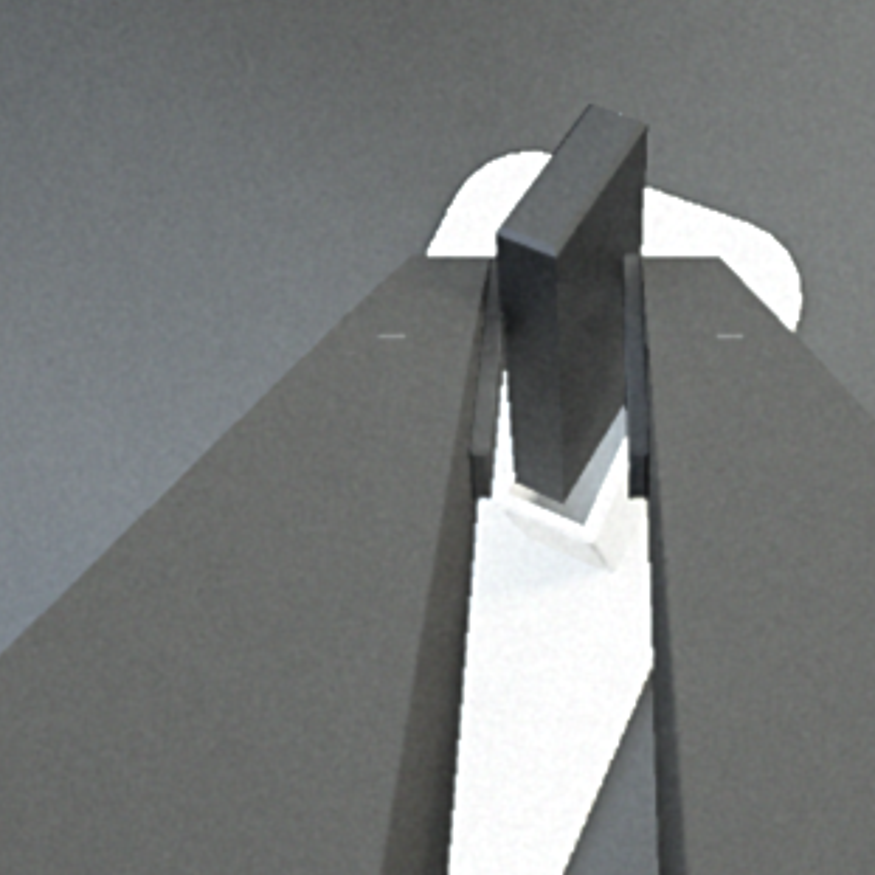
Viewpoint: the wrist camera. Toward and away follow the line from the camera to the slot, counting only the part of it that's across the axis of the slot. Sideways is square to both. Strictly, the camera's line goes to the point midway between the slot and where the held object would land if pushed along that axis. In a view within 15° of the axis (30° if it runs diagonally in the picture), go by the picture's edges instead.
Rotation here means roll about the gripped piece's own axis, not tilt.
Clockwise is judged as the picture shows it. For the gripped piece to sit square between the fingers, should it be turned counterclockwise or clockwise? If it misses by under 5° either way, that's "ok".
Counterclockwise
